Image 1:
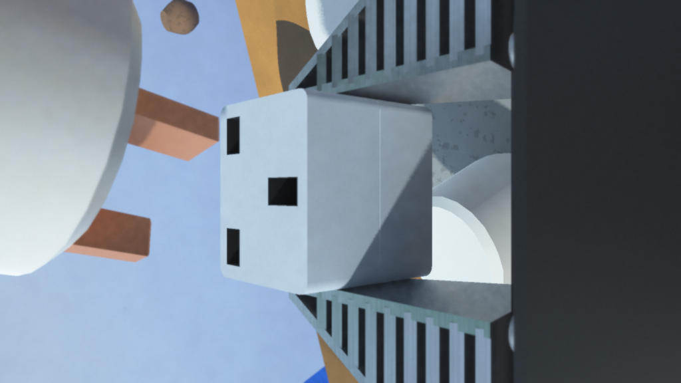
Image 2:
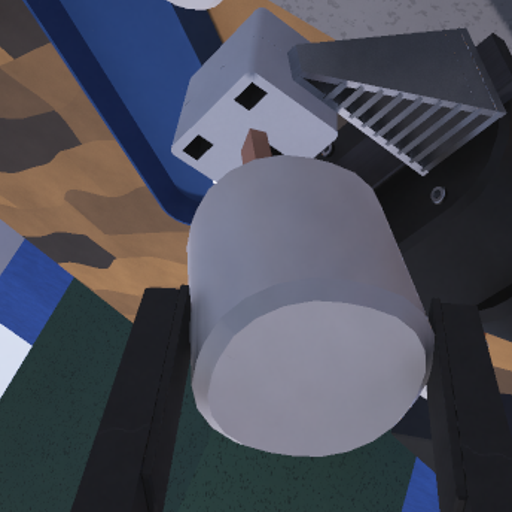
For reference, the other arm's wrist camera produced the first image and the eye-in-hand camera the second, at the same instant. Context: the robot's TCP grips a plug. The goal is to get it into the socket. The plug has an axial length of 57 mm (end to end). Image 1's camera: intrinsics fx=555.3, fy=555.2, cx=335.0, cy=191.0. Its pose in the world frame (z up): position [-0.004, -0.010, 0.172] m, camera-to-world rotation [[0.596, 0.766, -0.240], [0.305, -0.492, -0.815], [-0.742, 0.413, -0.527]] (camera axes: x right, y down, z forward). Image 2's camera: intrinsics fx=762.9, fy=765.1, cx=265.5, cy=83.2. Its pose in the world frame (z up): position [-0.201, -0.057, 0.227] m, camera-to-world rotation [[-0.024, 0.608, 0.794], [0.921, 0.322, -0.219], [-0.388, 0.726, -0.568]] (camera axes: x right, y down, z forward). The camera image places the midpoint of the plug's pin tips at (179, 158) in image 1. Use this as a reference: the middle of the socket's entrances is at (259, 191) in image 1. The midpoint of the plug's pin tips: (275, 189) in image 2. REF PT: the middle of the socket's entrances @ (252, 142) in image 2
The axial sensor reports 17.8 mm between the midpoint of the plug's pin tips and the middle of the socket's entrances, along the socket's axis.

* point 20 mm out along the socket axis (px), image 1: (153, 191)
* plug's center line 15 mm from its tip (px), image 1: (83, 129)
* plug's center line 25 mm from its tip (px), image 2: (290, 258)
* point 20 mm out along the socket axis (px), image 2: (245, 197)
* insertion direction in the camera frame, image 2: [0.07, -0.57, 0.82]
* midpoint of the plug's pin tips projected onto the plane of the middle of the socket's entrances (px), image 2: (280, 141)
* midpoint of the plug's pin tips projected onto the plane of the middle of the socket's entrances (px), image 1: (273, 162)
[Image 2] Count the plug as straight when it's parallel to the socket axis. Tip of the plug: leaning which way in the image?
Left
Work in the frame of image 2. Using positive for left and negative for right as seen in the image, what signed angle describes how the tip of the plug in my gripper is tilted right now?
10°
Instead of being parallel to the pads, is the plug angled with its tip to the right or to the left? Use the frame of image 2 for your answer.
left
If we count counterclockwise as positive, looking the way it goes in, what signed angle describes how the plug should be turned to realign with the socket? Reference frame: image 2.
-19°
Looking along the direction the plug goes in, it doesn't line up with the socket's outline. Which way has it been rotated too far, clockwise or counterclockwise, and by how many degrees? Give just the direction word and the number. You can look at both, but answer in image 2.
counterclockwise 19
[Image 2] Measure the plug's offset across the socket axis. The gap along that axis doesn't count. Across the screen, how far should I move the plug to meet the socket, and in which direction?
6.9 mm to the left
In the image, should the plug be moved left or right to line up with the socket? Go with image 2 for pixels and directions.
Left
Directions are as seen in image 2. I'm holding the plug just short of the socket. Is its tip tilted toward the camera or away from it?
Away from the camera.
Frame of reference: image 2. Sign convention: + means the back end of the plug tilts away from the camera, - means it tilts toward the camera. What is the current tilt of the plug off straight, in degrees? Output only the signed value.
-9
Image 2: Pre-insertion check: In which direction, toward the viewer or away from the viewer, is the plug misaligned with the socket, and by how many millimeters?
Toward the viewer, 1.6 mm
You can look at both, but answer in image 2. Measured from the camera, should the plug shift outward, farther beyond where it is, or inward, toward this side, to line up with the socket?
Outward
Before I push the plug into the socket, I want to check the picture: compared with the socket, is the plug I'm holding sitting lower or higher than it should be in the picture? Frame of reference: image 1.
higher
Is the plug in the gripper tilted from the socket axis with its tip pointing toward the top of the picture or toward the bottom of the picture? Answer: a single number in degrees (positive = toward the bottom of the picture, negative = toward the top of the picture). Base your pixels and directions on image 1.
13
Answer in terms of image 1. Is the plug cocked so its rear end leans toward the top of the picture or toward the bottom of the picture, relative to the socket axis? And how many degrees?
13° up
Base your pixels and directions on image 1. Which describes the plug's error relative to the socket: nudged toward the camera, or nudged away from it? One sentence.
It's nudged toward the camera.
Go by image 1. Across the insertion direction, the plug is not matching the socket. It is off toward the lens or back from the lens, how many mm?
Toward the lens, 4.7 mm.
